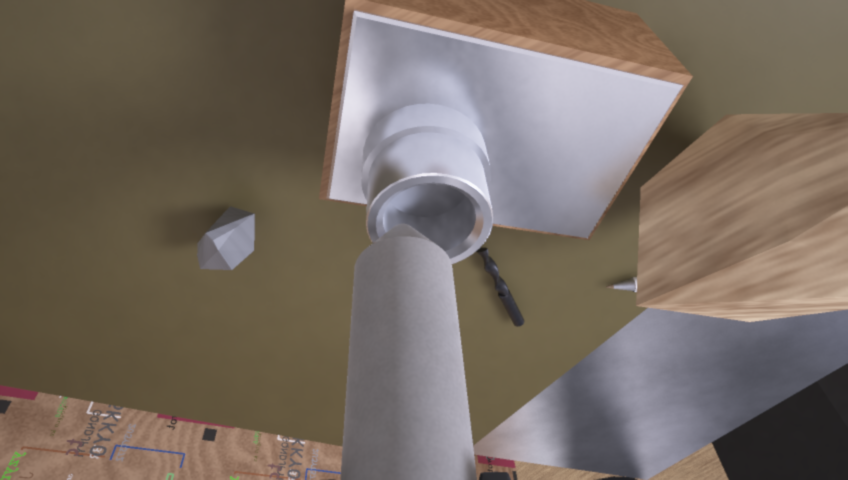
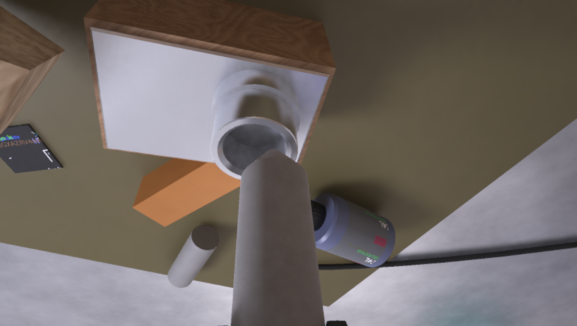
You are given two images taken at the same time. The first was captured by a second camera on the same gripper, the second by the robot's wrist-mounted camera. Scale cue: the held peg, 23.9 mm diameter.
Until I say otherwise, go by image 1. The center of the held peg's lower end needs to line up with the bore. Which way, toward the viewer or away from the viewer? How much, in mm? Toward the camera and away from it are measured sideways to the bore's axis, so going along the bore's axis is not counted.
0.1 mm toward
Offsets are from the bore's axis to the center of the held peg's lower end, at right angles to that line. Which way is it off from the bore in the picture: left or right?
Left
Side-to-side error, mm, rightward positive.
-7.4 mm
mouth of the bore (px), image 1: x=429, y=225
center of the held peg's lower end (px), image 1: x=402, y=231
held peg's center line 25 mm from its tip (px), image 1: x=404, y=306
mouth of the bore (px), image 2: x=254, y=152
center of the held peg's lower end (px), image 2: x=273, y=154
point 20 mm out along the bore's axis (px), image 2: x=253, y=191
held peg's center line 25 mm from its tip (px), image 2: x=274, y=204
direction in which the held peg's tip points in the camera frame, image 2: [-0.05, -0.69, 0.72]
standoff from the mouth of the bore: 1.8 mm
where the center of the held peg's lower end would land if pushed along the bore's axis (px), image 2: x=273, y=151
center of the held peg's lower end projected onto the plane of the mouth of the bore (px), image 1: x=402, y=227
